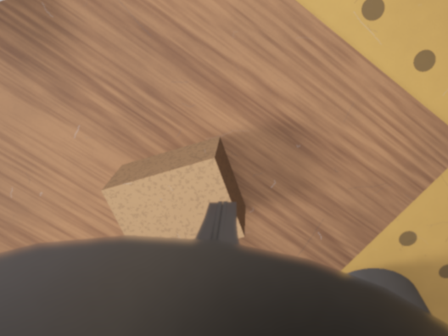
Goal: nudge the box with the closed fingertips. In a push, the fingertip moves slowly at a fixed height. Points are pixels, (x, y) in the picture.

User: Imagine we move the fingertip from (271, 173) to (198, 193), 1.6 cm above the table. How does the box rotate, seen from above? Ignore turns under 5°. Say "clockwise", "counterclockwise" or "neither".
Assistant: neither
